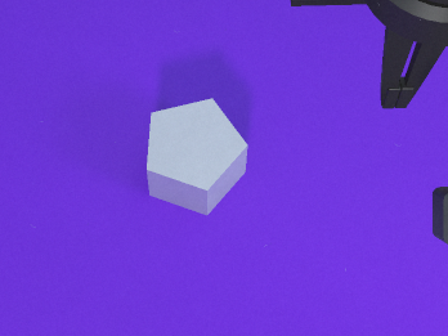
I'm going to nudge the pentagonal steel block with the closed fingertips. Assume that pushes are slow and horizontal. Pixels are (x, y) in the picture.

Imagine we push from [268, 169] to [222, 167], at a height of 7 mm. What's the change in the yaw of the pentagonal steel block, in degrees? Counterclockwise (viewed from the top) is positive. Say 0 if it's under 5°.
0
